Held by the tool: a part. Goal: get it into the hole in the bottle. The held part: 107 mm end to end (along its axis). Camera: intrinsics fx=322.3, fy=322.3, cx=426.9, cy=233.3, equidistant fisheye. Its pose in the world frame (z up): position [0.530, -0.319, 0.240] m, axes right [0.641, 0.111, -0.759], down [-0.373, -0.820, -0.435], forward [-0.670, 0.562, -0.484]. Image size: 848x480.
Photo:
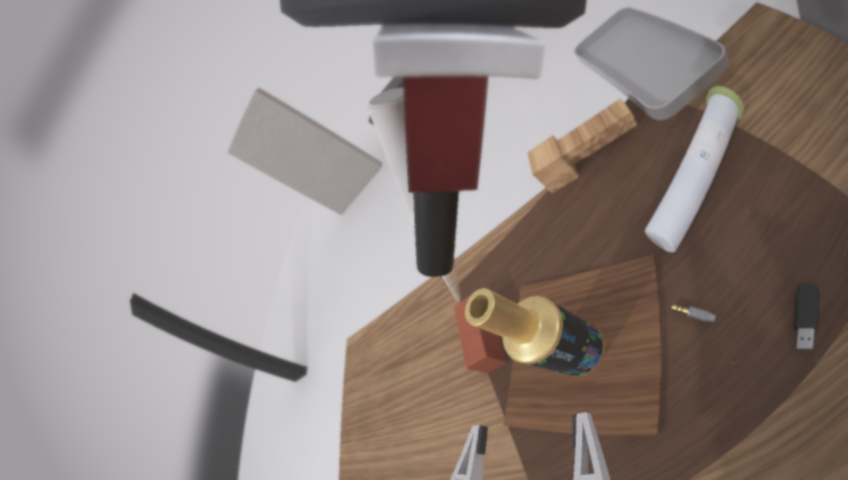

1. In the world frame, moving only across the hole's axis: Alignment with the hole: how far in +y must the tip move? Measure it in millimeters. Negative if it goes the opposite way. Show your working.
Move down in the image ≈ -0.9 mm, along [-0.51, -0.86, 0.00]
Move away from the camera ≈ -7.2 mm, along [-0.86, 0.51, 0.00]
y: -0.9 × -0.86 + -7.2 × 0.51 = -2.9 mm
=> -2.9
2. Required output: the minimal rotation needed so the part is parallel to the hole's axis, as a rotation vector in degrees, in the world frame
[9, -34, 0]
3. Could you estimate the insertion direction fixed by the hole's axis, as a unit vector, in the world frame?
[0.00, 0.00, -1.00]
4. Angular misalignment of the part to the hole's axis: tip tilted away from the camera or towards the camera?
Away
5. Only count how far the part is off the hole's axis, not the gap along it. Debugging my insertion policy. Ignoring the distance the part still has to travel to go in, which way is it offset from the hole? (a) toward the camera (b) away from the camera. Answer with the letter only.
b
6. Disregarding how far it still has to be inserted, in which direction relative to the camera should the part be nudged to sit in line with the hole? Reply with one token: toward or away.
toward
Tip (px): [458, 299]
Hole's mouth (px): [478, 306]
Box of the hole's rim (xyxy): [469, 294, 488, 318]
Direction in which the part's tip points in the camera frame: [0.25, 0.68, 0.69]
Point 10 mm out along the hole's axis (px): [465, 300]
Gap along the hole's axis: 8.5 mm
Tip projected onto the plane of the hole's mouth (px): [469, 304]
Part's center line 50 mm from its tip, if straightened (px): [375, 260]
